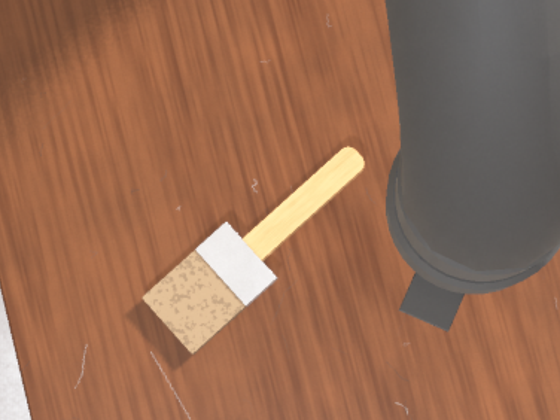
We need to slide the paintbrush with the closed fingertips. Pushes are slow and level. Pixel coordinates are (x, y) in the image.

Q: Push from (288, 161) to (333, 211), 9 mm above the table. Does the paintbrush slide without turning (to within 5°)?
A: No.
